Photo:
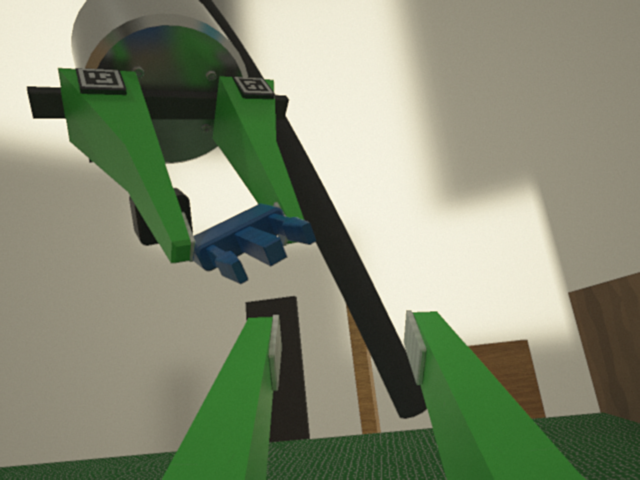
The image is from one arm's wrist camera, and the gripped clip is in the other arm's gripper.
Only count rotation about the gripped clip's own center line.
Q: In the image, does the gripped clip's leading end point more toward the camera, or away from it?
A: Toward

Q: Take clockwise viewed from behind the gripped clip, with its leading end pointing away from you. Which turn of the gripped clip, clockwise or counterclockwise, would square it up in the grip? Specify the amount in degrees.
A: 19° counterclockwise
